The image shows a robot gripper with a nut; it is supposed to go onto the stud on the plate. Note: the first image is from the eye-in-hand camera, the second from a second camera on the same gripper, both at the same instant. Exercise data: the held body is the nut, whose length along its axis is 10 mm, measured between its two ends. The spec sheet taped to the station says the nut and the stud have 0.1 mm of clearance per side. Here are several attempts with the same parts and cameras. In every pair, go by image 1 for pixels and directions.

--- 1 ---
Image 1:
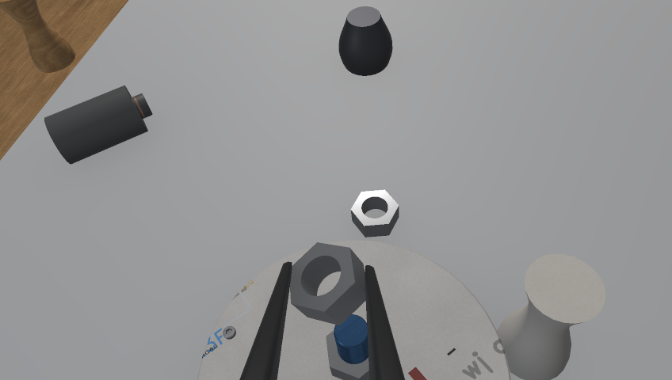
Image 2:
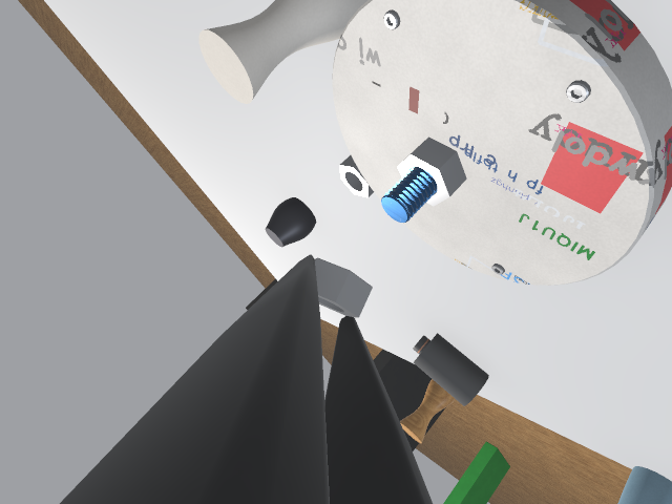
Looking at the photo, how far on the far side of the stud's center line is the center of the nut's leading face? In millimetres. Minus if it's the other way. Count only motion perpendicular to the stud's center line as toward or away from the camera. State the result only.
1.1
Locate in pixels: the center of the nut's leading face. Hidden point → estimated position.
(336, 290)
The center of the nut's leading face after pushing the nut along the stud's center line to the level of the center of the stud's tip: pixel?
(344, 328)

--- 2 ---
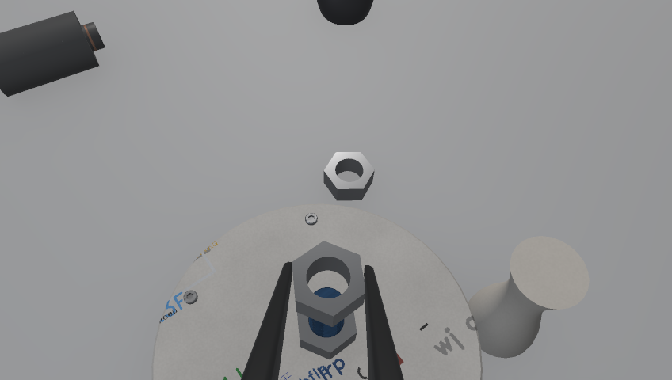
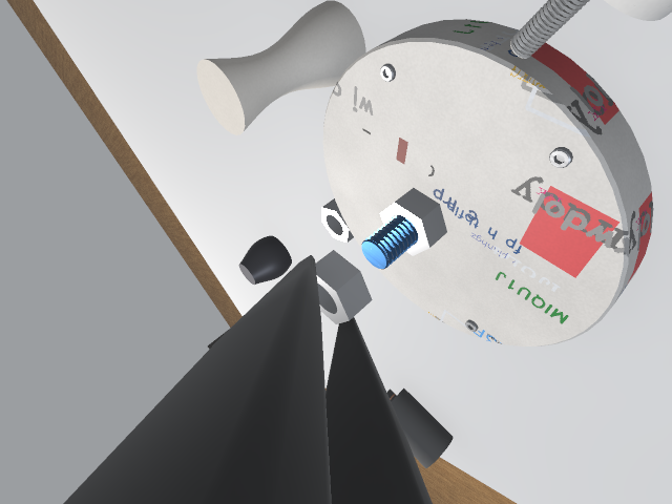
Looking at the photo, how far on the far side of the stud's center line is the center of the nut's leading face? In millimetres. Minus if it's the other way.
0.0
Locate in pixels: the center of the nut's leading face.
(327, 290)
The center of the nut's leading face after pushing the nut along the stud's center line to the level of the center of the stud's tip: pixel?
(327, 304)

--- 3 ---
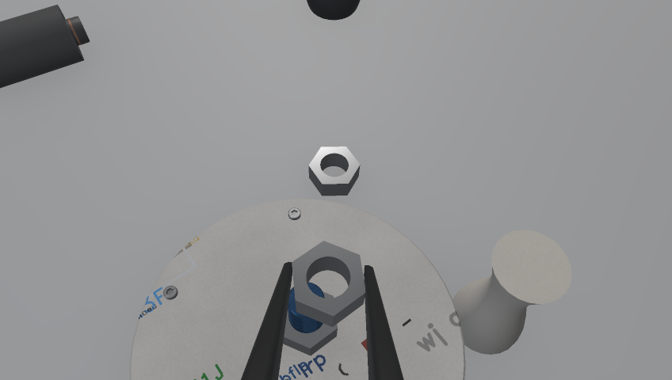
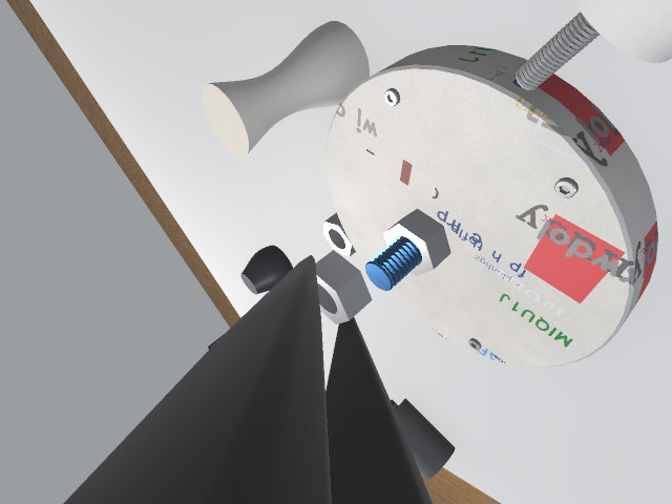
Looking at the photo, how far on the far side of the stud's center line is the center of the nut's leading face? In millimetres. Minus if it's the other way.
-0.7
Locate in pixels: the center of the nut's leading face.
(327, 290)
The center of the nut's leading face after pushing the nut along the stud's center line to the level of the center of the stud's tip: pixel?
(327, 301)

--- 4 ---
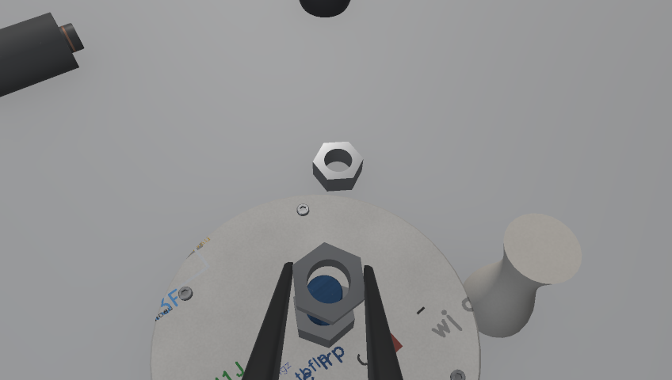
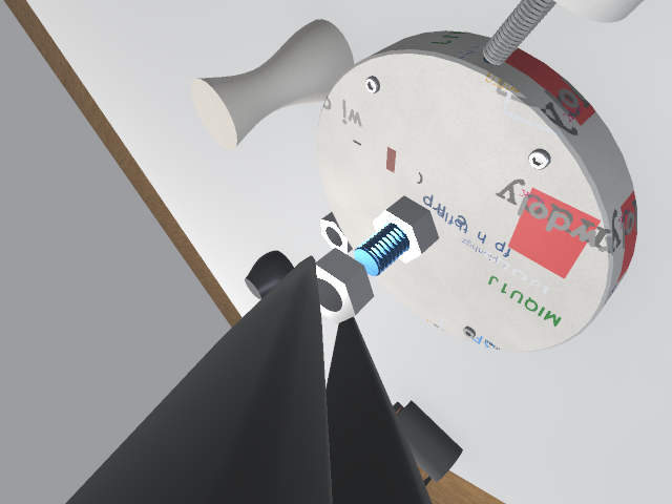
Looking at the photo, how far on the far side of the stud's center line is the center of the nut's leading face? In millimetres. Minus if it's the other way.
-2.0
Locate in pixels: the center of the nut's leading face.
(327, 286)
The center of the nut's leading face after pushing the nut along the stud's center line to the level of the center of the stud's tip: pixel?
(327, 298)

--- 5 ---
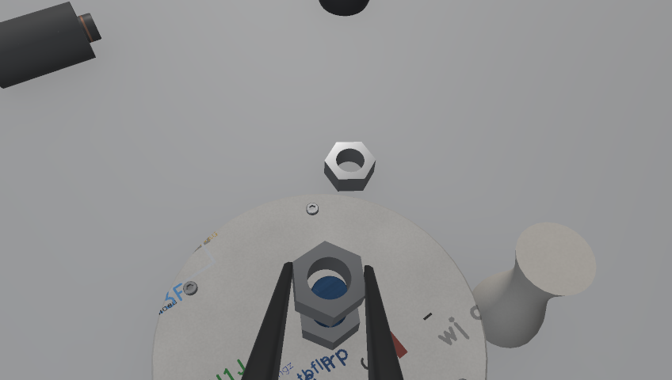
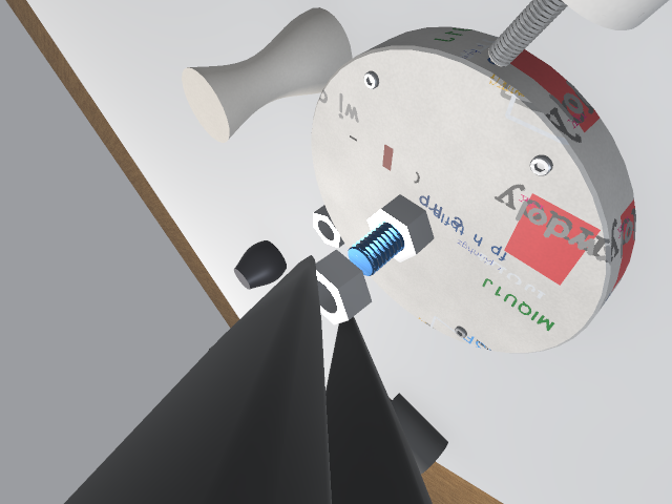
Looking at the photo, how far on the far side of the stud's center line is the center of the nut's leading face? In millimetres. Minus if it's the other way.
-1.8
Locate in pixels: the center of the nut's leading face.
(326, 289)
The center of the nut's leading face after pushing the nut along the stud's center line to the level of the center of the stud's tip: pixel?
(325, 298)
